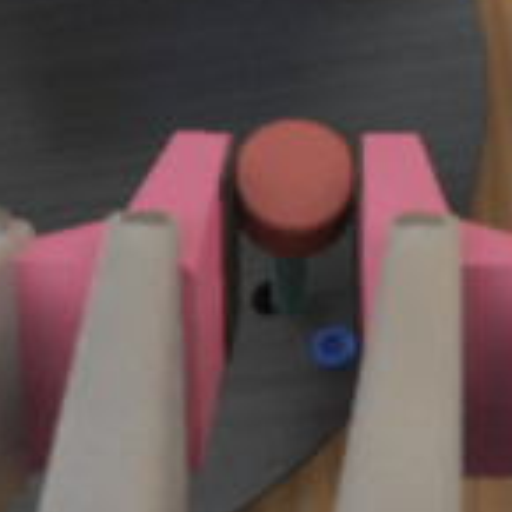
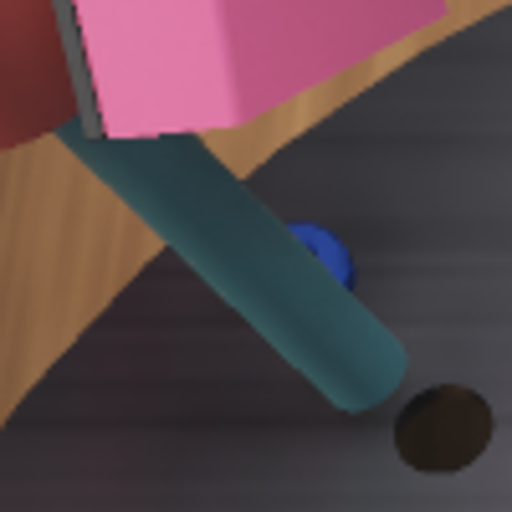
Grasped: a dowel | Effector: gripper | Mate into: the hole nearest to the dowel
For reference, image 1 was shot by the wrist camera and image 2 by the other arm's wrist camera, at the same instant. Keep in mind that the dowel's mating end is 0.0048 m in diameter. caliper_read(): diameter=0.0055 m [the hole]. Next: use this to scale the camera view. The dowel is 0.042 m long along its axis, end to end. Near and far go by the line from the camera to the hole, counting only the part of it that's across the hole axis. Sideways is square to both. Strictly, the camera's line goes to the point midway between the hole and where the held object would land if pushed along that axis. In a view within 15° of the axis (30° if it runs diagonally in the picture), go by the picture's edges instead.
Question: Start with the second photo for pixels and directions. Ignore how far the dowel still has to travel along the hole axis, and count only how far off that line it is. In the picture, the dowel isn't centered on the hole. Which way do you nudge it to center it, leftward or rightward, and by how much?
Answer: Rightward, 2.2 mm
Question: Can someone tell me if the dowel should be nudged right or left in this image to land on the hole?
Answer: It should be nudged right.
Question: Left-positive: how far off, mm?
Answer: 2.2 mm
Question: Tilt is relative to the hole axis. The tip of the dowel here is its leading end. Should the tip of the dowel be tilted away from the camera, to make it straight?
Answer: Yes
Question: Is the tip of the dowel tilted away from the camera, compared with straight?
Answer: No
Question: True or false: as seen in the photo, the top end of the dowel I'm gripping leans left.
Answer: True
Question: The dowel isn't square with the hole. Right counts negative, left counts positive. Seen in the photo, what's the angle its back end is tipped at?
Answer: 12°
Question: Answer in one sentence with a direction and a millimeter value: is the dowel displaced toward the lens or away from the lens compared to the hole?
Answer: It is displaced 3.5 mm away from the lens.
